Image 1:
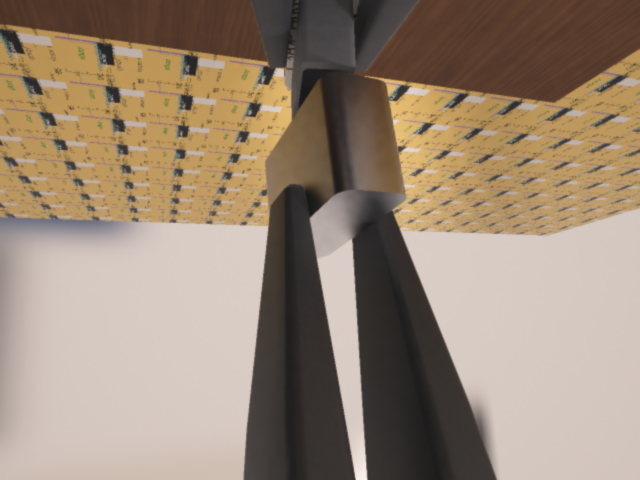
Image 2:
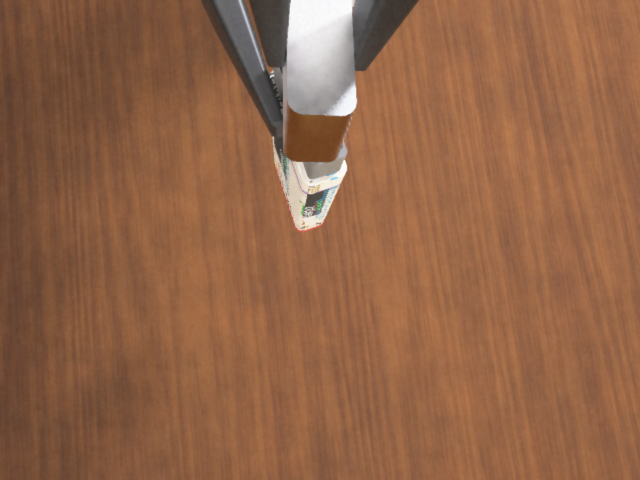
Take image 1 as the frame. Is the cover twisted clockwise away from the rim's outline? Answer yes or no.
Yes
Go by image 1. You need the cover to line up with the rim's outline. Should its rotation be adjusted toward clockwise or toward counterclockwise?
It should be adjusted toward counterclockwise.
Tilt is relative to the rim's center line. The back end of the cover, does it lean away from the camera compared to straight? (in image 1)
No
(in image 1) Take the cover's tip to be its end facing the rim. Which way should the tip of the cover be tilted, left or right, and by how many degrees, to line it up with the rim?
Right, 5.1 degrees
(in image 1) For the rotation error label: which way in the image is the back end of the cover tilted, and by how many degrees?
Right, 5.1°
